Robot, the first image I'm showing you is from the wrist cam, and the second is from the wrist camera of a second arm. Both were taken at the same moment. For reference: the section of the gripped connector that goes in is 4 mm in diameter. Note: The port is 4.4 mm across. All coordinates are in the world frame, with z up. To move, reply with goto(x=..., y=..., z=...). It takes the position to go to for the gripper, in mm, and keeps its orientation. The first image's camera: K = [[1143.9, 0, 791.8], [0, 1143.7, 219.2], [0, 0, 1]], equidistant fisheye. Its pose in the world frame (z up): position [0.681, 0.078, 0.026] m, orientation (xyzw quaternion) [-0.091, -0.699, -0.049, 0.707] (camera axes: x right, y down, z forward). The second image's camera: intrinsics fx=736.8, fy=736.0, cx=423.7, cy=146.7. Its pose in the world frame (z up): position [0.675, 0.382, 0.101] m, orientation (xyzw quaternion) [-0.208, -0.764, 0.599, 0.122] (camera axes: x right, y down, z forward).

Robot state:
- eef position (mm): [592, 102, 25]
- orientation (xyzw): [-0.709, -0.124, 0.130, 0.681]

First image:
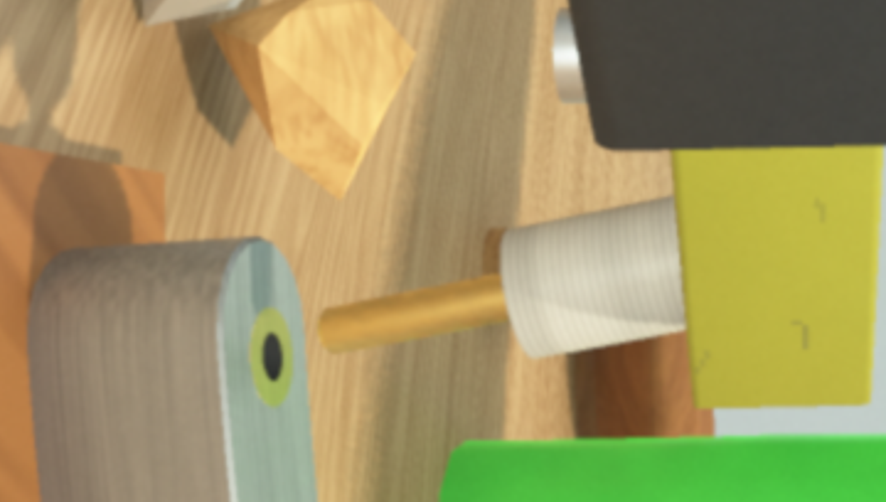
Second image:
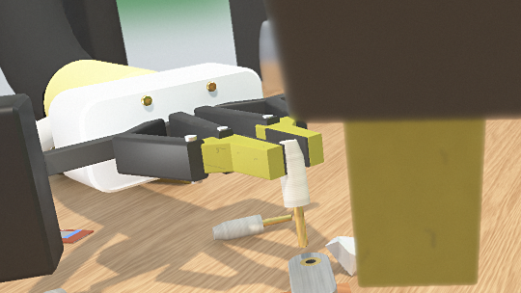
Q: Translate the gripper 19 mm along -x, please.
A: goto(x=573, y=102, z=25)
